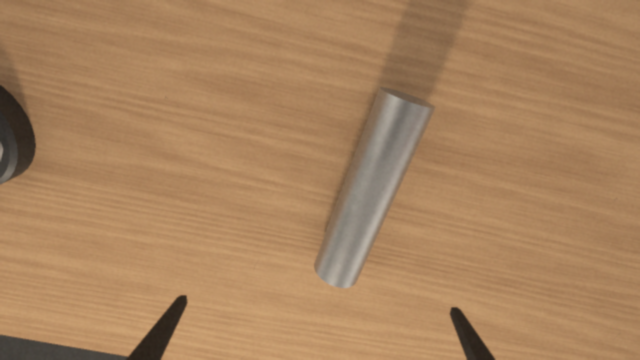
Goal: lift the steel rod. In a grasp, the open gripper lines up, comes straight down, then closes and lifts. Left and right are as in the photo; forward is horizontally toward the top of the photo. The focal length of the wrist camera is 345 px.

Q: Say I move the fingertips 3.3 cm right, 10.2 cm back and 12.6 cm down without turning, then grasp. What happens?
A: The fingers miss it, and close on air.
